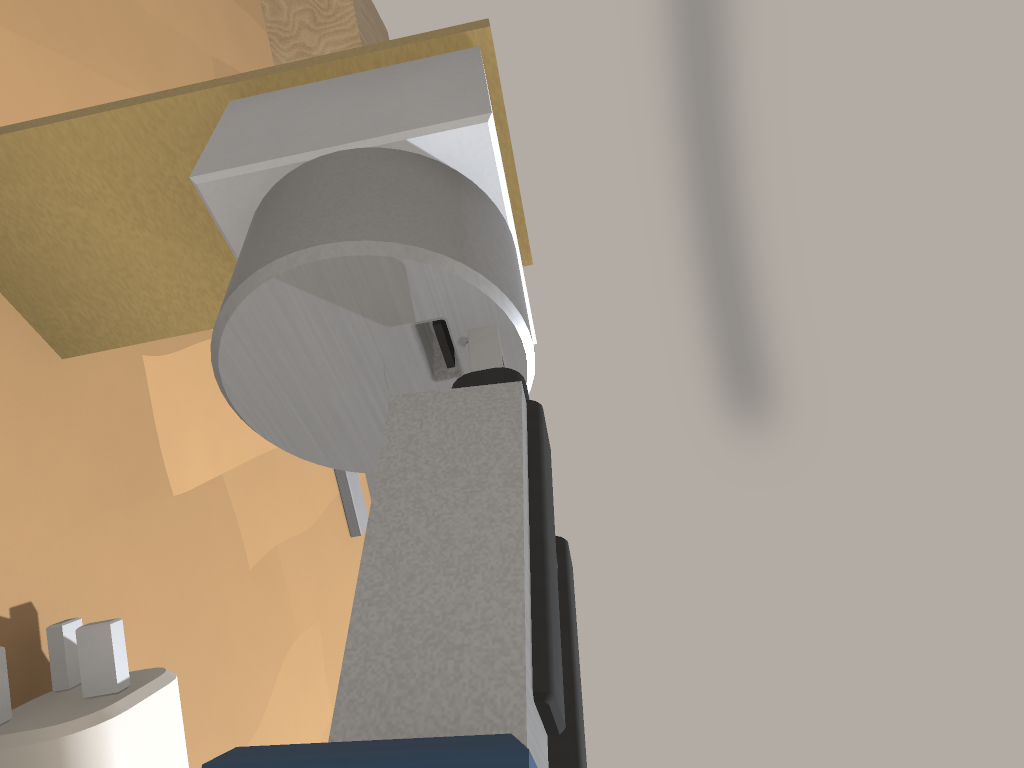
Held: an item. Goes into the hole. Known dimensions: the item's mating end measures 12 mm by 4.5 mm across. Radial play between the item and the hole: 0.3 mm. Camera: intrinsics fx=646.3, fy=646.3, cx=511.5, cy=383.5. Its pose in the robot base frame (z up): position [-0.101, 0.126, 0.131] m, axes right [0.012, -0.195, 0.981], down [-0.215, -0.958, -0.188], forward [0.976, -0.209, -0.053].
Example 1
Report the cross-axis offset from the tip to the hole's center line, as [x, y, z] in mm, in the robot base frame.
[0.4, -0.6, -8.1]
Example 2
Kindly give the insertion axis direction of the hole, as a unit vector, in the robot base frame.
[0.84, 0.55, 0.00]
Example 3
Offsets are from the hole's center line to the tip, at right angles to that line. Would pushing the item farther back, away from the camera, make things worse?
No
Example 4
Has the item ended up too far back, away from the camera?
No
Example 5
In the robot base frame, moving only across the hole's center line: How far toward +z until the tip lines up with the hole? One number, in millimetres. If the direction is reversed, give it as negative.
-8.1
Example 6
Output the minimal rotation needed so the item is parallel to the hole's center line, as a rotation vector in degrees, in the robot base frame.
[0, 0, 2]
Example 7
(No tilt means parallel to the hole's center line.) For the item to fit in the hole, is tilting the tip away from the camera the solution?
No
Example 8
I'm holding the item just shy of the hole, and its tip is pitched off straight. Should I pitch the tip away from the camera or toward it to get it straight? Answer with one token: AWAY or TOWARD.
TOWARD
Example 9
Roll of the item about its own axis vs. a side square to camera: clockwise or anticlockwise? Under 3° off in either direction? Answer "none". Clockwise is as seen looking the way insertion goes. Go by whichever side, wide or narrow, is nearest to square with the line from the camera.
Anticlockwise
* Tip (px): [489, 355]
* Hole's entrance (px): [438, 351]
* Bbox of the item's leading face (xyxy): [466, 322, 509, 386]
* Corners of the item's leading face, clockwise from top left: [466, 328], [496, 322], [509, 380], [482, 386]
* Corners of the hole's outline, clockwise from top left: [412, 324], [444, 318], [463, 375], [433, 381]
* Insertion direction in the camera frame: [-0.10, -0.70, 0.70]
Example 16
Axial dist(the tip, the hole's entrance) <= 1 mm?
No
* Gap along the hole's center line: 4.1 mm
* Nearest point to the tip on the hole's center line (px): [439, 368]
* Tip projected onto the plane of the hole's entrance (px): [487, 338]
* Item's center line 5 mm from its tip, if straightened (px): [491, 378]
